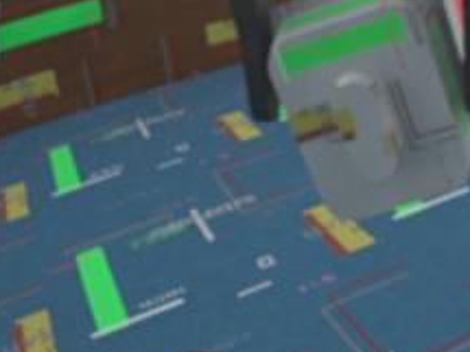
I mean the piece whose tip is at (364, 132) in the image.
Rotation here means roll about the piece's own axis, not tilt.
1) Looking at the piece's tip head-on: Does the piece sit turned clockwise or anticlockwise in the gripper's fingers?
anticlockwise

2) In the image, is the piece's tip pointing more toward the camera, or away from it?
toward
